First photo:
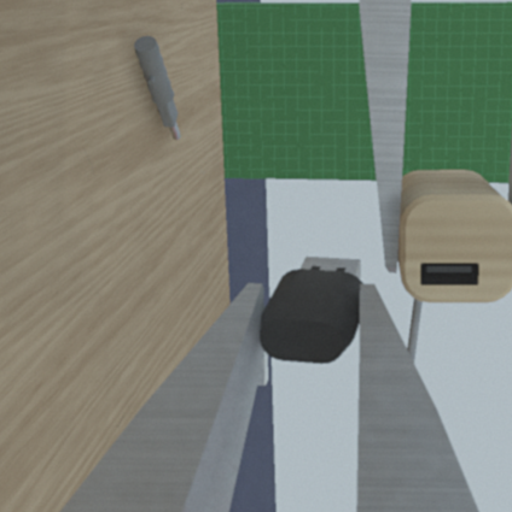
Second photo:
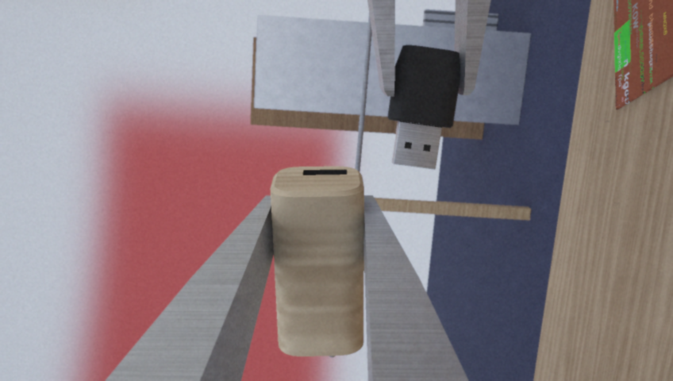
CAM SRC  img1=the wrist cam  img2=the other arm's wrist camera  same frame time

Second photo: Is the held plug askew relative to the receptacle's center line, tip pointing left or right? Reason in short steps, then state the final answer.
Tip at (413, 166)
30 mm back along its center line: (429, 58)
If it were straight, that would be at (416, 58)
The difference has a component of 15.0 px right
At about 3.72 px/mm, that's 15.0 / 3.72 = 4.0 mm
Its rear end leans asin(4.0 / 30) = 8° that way, so its tip points left
=> left
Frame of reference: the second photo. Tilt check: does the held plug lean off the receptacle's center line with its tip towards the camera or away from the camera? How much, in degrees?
towards, 14°
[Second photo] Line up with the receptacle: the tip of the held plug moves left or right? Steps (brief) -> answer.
Tip at (413, 166), receptacle at (325, 172)
Gap along the axis ≈ 1.9 mm
Pushed straight in, it lands at (413, 173)
Its miss has a component of 88.1 px right
Scale that way ≈ 3.53 px/mm
Offset = 88.1 / 3.53 = 25.0 mm
=> left
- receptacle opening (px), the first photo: (449, 274)
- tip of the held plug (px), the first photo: (333, 266)
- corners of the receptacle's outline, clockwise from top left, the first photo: (420, 262), (479, 262), (478, 285), (419, 285)
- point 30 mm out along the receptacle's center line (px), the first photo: (463, 309)
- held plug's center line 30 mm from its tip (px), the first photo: (304, 335)
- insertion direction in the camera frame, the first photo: [0.05, -0.21, 0.98]
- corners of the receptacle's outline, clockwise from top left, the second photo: (303, 169), (346, 169), (347, 174), (302, 175)
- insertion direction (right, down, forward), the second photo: [0.01, 0.94, 0.33]
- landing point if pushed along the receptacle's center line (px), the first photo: (333, 264)
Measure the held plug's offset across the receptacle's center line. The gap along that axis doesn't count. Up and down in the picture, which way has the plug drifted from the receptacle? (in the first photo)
Up
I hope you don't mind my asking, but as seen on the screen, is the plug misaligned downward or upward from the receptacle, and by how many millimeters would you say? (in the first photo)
Upward, 1.8 mm
